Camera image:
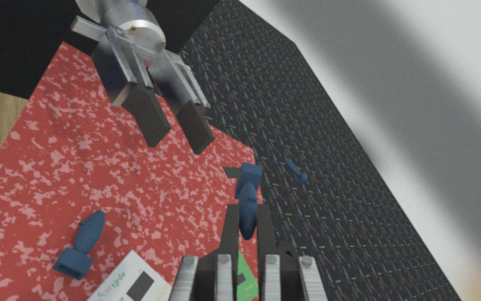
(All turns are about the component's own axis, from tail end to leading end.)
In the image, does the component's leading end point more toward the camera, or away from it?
Away

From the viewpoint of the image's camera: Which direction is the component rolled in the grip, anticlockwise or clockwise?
Clockwise

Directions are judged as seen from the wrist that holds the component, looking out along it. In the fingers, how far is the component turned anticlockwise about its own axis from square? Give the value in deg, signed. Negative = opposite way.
-15.0

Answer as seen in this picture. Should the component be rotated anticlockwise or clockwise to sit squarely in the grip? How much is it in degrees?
Anticlockwise, 15.0°

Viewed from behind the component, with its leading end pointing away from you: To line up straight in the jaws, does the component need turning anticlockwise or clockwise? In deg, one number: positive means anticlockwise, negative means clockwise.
15.0
